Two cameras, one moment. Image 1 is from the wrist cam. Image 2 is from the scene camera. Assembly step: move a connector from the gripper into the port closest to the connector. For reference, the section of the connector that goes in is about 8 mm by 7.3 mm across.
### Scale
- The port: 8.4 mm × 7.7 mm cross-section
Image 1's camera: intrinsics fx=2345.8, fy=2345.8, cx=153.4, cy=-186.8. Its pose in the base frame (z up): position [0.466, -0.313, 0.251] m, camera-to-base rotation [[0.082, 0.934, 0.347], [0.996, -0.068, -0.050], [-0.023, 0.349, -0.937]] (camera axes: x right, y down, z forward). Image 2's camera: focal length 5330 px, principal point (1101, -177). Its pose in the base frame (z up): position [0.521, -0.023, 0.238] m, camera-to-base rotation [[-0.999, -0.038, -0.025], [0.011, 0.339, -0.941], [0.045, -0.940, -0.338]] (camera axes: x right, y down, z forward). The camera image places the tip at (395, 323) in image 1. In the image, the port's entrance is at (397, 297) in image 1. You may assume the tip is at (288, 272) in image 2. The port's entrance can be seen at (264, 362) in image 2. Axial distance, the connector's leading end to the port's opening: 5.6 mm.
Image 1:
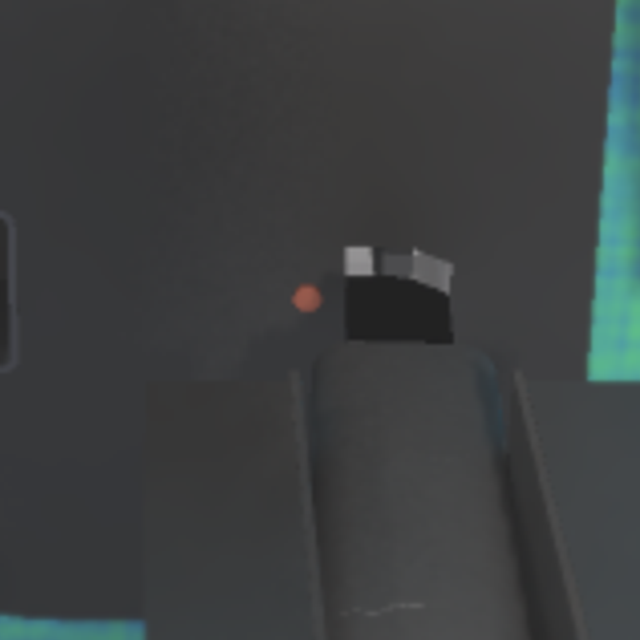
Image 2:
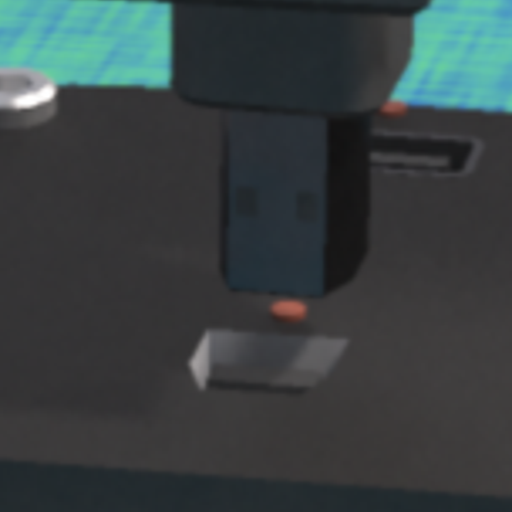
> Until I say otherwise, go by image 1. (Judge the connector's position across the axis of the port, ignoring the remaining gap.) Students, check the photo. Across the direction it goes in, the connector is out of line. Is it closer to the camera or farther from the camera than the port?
Closer
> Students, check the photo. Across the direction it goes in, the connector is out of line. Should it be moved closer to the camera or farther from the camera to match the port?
Farther
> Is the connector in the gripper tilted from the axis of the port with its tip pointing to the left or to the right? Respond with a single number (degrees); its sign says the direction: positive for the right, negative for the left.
2
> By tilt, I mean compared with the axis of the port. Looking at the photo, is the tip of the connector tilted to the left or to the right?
To the right.
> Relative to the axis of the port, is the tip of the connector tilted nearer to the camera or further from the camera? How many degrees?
1° further
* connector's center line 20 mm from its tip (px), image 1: (406, 492)
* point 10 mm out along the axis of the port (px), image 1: (407, 375)
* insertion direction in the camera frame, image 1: [0.02, -0.35, 0.94]
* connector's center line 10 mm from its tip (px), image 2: (291, 111)
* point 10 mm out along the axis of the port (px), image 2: (262, 205)
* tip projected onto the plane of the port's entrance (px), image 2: (289, 359)
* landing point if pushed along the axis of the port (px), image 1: (389, 281)
